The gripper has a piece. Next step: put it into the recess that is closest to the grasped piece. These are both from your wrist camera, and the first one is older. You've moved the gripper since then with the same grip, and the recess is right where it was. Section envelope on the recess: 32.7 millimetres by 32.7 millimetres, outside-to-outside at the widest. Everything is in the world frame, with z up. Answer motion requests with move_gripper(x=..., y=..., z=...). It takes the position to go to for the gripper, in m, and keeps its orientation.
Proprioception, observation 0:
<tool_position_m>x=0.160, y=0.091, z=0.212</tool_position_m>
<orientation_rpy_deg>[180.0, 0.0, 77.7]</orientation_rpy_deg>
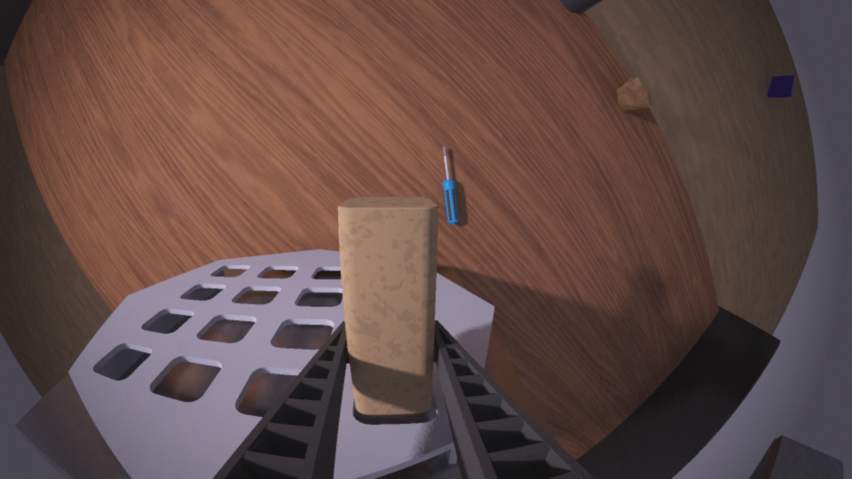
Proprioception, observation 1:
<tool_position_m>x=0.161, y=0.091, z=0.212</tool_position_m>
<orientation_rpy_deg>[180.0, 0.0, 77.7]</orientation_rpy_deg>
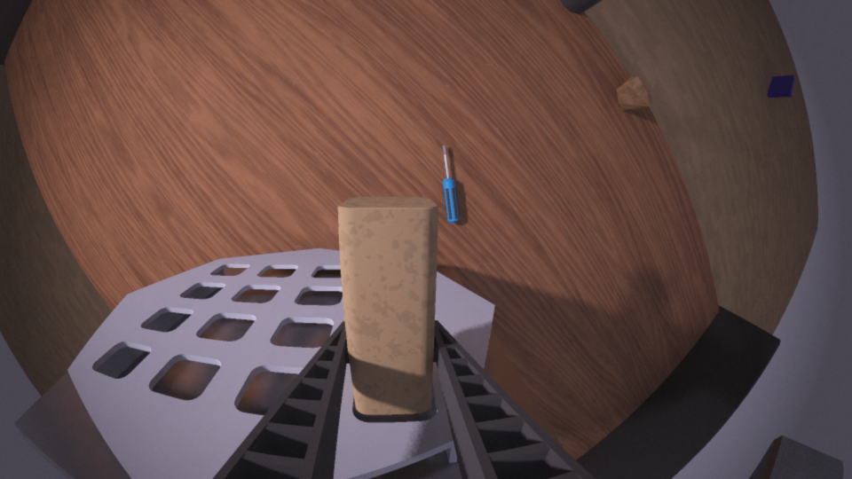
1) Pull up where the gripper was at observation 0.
x=0.160, y=0.091, z=0.212

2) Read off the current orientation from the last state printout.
[180.0, 0.0, 77.7]
